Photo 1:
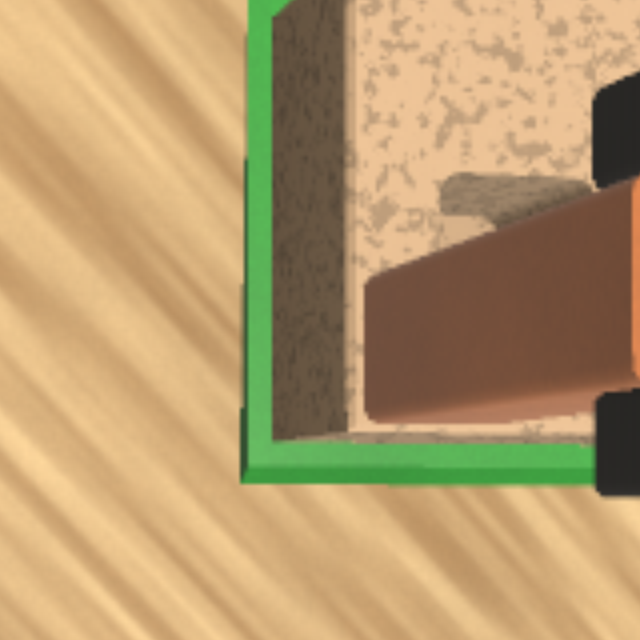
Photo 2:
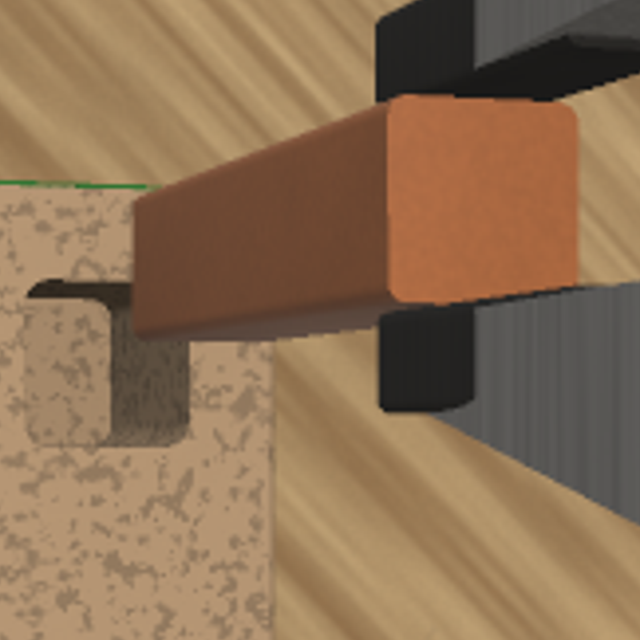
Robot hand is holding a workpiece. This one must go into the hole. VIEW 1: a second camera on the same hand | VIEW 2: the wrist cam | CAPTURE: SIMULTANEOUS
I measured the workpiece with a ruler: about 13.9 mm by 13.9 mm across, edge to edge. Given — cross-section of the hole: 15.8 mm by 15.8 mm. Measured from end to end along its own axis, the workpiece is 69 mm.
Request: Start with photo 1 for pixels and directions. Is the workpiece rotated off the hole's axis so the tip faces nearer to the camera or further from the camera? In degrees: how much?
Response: 0°

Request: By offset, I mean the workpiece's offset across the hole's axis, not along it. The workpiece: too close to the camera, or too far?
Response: Too close

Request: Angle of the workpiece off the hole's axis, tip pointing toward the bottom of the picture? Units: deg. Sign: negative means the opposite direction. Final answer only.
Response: 0
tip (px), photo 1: (436, 349)
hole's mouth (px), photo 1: (519, 258)
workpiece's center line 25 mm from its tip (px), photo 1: (520, 330)
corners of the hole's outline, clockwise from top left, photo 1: (439, 171), (597, 179), (597, 343), (439, 339)
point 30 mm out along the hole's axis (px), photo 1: (632, 221)
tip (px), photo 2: (203, 269)
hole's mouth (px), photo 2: (107, 364)
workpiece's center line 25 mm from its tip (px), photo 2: (283, 249)
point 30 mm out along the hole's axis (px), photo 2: (193, 353)
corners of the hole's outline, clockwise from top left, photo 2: (24, 278), (188, 282), (189, 447), (24, 447)
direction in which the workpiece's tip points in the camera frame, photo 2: [-0.35, 0.00, 0.94]
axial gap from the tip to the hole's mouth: 2 mm
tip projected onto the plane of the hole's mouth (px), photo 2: (197, 270)
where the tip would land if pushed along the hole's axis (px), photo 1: (430, 351)
